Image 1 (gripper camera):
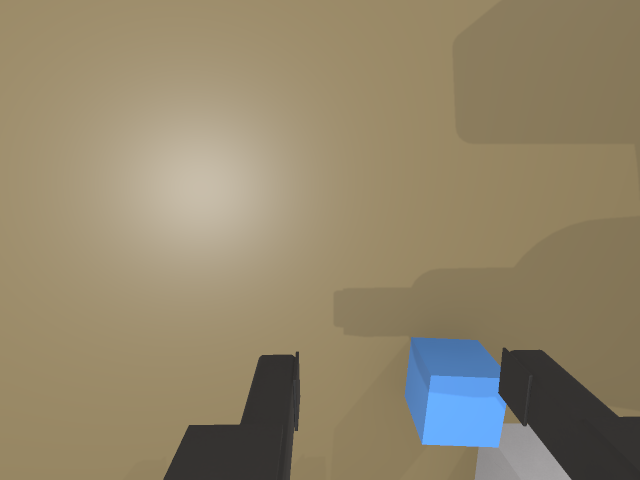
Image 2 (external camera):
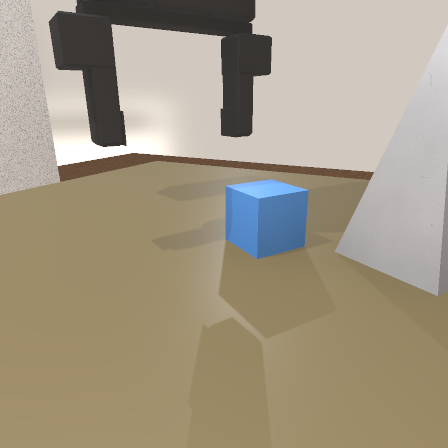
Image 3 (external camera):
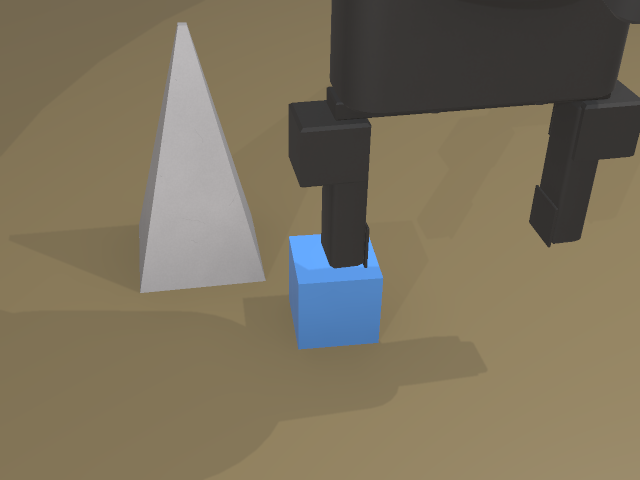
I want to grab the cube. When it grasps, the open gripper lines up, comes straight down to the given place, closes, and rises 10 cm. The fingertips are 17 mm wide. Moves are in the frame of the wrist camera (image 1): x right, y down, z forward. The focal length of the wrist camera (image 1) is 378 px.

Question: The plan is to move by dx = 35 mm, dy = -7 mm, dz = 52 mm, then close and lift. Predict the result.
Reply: The fingers miss it, and close on air.

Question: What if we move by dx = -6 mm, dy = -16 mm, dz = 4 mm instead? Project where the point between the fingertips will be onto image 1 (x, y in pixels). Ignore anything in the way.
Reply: [380, 322]

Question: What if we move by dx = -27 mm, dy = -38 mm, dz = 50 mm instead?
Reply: [318, 252]

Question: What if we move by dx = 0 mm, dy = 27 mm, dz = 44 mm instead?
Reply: [379, 398]

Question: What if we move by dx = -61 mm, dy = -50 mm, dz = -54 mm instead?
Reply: [137, 211]
